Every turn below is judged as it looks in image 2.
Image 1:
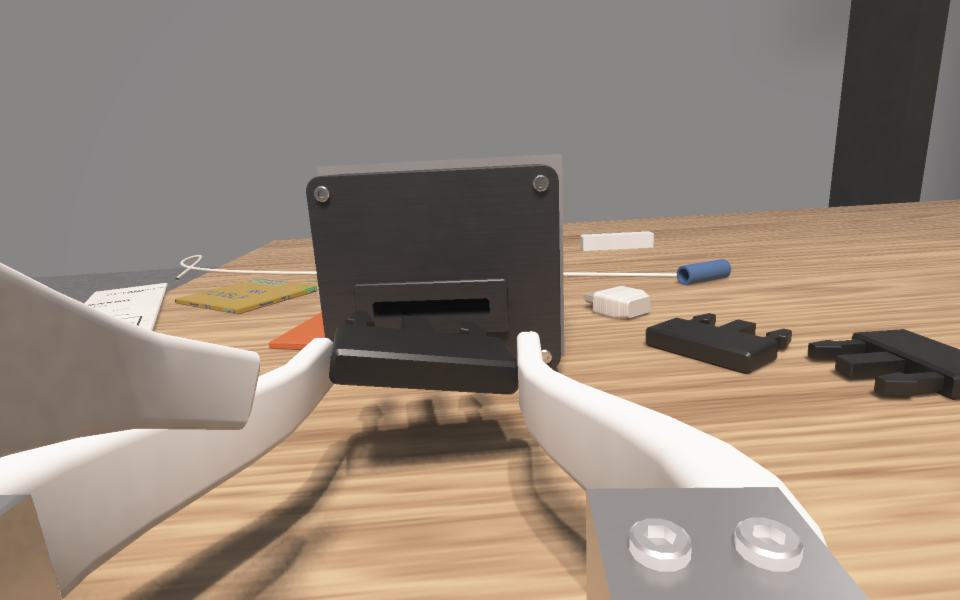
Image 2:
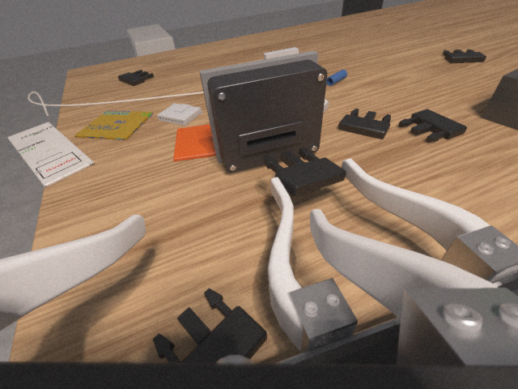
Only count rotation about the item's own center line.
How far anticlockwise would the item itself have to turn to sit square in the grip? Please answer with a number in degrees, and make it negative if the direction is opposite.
12
